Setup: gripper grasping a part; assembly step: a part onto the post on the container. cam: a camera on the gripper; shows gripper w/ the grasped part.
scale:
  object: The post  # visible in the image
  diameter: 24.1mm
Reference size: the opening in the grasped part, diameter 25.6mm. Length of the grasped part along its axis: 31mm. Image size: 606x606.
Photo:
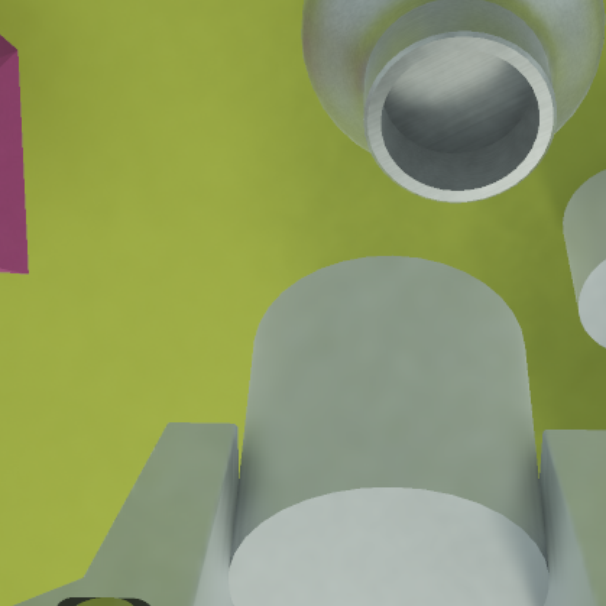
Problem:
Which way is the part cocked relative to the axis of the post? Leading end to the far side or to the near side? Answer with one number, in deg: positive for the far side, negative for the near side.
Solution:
-5
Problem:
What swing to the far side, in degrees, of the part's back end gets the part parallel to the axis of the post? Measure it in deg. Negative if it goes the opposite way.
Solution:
-5
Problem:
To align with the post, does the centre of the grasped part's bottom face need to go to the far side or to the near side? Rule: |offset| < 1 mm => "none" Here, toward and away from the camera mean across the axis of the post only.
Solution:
Near side
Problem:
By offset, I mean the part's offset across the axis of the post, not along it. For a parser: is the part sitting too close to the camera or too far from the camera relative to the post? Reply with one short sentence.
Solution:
It is too far from the camera.
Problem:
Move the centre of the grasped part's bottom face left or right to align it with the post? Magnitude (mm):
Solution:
Right, 9.5 mm
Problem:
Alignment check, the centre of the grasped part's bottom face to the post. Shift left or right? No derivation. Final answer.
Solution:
Right
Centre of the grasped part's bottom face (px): x=388, y=357
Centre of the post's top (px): x=460, y=123
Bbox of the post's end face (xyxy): [368, 37, 553, 201]
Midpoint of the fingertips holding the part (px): x=388, y=509
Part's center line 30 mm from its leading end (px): x=388, y=581
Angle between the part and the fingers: 24°
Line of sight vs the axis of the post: 29°
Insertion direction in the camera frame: [0.01, -0.64, 0.77]
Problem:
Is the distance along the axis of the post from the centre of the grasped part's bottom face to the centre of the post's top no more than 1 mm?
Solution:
No
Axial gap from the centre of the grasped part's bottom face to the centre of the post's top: 31.4 mm
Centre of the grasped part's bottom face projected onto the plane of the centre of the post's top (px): x=388, y=204
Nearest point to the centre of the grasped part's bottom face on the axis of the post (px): x=473, y=271
